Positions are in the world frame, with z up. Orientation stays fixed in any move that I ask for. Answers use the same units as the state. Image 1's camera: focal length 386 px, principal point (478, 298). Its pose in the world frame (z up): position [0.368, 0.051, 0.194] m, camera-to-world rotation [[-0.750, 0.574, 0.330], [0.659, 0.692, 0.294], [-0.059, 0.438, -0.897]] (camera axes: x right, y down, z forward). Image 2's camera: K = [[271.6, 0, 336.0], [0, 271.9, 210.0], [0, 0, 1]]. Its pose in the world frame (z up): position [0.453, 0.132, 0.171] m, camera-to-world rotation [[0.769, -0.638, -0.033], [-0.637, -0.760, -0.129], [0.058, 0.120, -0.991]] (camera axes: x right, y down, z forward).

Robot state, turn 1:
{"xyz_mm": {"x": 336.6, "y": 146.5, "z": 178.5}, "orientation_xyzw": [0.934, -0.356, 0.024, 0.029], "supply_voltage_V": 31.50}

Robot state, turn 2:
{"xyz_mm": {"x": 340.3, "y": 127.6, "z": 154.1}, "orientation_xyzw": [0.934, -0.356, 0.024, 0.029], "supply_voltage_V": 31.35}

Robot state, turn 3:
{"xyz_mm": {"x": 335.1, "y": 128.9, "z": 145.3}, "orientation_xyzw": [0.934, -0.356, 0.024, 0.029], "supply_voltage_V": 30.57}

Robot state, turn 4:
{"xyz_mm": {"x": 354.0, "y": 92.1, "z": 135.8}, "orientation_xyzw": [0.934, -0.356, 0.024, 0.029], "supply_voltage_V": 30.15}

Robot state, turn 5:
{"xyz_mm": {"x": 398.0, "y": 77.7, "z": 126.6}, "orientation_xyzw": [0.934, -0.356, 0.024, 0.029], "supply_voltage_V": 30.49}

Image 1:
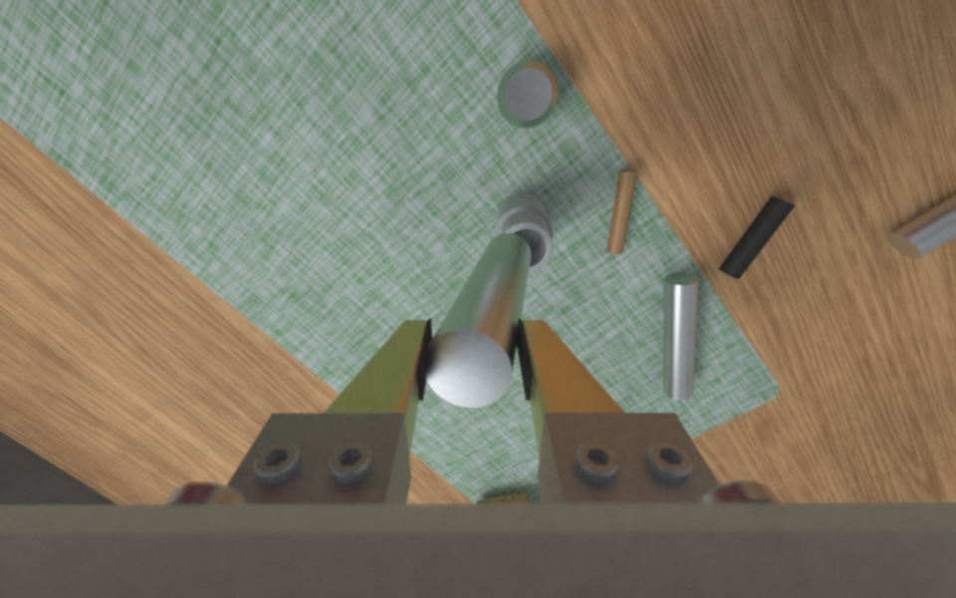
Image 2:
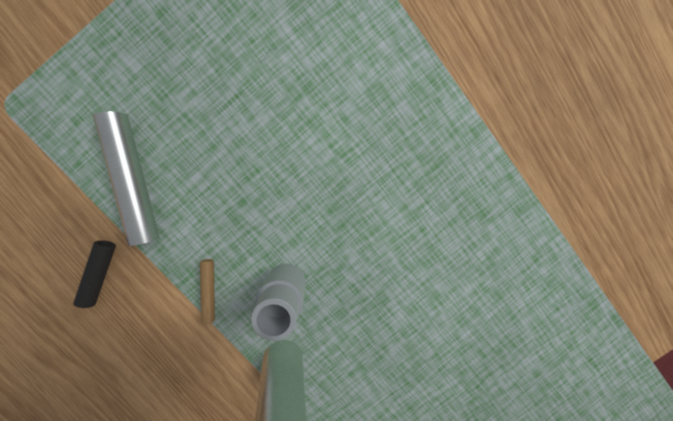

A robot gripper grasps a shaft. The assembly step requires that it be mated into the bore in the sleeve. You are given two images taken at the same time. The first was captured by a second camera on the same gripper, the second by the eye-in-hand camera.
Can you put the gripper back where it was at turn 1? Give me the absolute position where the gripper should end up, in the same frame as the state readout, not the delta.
{"x": 336.6, "y": 146.5, "z": 178.5}

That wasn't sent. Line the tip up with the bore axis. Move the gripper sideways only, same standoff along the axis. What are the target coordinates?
{"x": 395.4, "y": 85.8, "z": 126.6}

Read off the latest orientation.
[0.934, -0.356, 0.024, 0.029]
